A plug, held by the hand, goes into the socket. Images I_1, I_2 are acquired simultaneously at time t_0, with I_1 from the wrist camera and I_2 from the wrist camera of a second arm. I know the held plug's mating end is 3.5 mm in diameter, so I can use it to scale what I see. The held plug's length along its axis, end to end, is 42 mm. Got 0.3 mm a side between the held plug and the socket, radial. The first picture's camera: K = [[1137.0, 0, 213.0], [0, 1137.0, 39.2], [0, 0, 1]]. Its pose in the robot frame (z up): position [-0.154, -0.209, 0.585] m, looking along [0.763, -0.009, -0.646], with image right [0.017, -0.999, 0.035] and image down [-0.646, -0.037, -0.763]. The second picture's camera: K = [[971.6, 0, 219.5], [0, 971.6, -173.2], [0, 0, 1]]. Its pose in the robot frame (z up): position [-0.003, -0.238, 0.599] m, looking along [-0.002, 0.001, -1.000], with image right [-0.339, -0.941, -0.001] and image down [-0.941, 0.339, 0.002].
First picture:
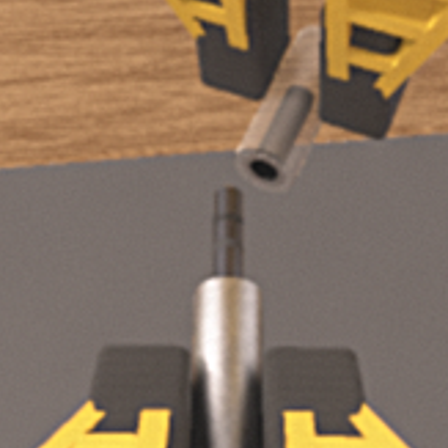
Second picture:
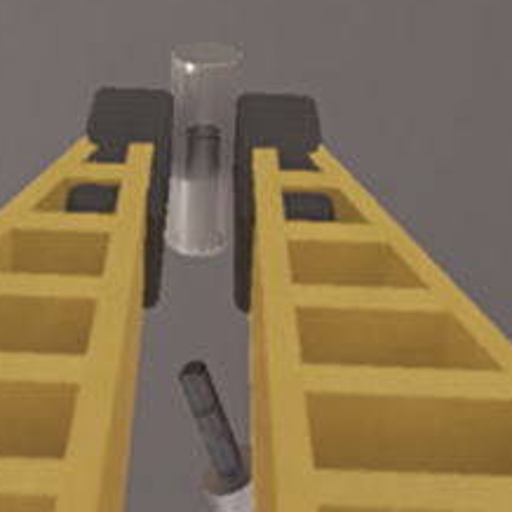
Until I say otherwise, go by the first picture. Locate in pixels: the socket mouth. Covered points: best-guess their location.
[264, 170]
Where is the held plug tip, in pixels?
[228, 191]
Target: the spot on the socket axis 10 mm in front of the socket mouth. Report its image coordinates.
[235, 228]
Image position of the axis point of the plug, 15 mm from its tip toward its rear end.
[227, 303]
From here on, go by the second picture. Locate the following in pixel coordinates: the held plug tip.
[191, 367]
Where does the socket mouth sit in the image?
[199, 237]
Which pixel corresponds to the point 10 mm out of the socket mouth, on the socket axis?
[196, 312]
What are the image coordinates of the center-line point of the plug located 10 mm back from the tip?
[219, 440]
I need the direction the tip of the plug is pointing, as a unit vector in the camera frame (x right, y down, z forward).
[-0.34, -0.93, -0.11]
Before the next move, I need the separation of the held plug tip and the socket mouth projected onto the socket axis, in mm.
11.2
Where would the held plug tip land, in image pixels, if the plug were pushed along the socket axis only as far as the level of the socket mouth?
[194, 278]
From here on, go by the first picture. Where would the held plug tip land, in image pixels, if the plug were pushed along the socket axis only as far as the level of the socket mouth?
[263, 124]
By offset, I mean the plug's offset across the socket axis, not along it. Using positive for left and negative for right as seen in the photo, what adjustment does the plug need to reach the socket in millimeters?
-2.7 mm
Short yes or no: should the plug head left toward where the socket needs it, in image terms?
No
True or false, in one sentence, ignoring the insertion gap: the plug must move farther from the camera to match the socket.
True, it must move farther from the camera.
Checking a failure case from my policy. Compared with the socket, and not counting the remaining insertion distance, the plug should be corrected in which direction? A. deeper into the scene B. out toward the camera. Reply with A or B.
A
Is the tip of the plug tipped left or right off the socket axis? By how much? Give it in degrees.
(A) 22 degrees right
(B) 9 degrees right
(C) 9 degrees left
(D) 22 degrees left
D
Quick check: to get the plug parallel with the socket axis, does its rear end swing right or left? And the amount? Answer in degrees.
22 degrees left
